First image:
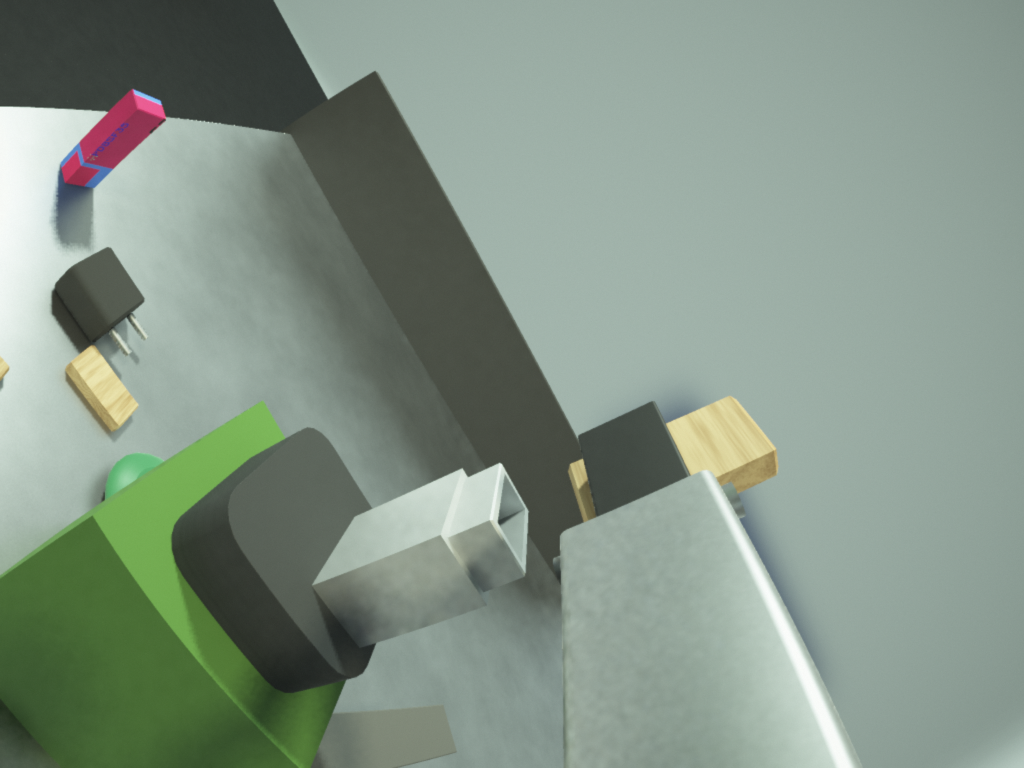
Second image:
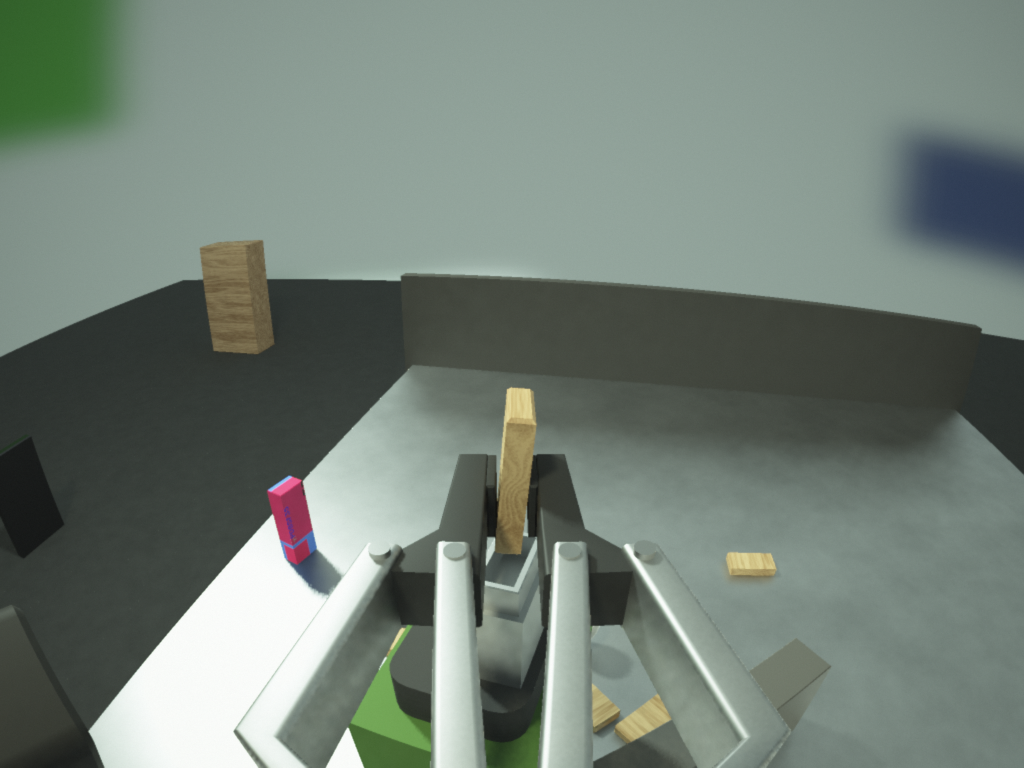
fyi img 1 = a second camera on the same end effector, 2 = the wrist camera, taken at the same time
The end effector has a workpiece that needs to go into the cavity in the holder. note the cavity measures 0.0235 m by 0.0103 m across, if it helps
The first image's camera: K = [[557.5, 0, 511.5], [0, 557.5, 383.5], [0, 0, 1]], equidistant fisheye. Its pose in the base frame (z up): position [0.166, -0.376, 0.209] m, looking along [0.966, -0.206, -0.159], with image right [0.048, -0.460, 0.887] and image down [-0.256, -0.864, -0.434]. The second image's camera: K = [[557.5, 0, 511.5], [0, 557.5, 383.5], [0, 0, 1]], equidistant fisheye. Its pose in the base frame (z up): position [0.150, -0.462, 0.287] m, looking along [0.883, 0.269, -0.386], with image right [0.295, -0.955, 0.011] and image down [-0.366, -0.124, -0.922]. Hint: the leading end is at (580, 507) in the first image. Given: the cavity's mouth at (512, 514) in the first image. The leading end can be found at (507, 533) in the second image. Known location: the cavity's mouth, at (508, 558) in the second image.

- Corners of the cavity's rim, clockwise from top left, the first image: (504, 472), (525, 508), (521, 562), (497, 522)
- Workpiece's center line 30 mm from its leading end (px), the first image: (718, 449)
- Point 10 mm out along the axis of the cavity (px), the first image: (554, 496)
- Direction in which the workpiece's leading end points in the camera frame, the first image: [-0.92, 0.39, 0.10]
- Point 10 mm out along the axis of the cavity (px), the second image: (509, 531)
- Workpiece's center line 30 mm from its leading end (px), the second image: (517, 435)
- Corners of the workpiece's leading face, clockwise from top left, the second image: (499, 513), (516, 515), (516, 554), (498, 553)
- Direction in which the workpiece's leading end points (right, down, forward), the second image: [-0.09, 0.93, 0.36]
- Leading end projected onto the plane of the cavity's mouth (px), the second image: (507, 573)
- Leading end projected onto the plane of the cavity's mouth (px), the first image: (514, 536)

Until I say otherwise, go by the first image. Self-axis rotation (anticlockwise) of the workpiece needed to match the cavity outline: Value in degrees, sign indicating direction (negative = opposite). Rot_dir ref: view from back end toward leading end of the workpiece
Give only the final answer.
-17

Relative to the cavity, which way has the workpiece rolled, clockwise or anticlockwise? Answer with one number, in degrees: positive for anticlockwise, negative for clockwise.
17

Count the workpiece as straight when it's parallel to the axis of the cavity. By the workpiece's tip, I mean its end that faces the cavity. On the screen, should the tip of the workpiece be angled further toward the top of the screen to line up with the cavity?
No

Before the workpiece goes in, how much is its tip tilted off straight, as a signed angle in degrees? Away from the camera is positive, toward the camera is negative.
-4°

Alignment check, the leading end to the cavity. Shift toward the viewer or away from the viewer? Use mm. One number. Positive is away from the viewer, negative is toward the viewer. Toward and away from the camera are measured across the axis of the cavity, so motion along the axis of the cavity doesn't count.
5.3

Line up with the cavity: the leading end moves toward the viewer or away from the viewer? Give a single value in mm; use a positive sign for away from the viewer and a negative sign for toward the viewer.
5.3

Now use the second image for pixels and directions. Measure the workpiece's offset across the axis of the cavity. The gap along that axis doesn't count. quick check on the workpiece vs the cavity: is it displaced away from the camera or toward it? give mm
toward the camera, 6.8 mm

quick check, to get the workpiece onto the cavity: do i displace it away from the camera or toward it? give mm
away from the camera, 6.8 mm
